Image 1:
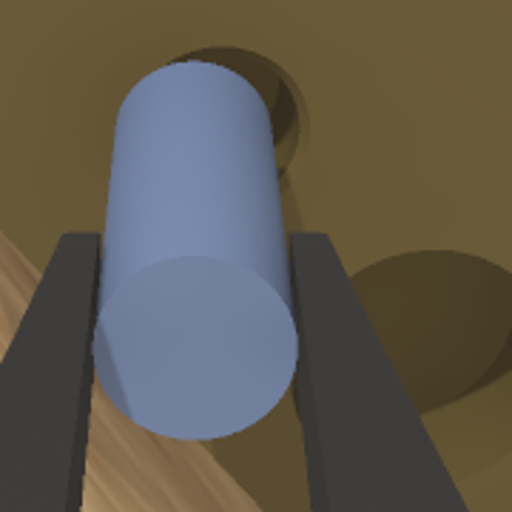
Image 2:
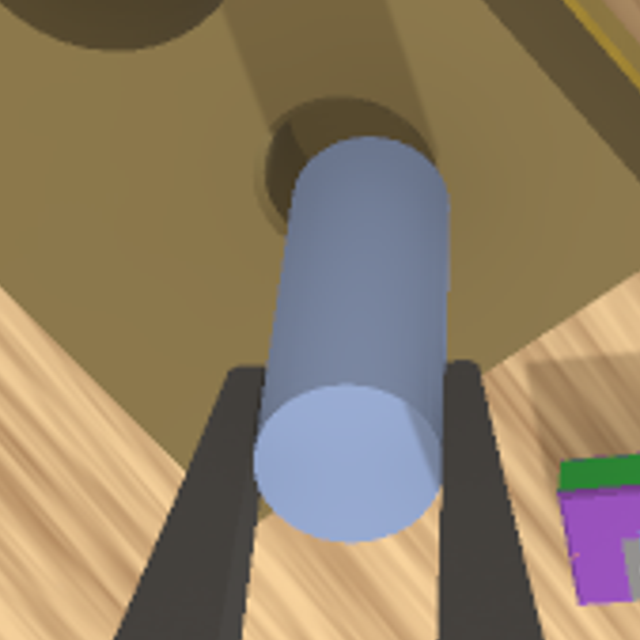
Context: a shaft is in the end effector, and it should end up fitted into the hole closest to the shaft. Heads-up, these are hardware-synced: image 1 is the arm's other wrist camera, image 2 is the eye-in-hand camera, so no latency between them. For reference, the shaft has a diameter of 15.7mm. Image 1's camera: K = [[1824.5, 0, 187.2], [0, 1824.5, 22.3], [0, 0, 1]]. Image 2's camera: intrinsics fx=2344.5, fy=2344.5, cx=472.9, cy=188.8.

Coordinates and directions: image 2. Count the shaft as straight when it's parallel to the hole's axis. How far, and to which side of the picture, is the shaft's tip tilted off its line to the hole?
6° to the left
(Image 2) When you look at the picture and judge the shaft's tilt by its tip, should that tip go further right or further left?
The tip should go further right.
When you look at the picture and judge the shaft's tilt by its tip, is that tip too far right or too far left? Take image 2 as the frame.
The tip is too far left.
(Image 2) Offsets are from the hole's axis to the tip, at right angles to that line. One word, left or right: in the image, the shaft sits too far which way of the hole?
right
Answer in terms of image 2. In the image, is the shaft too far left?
No
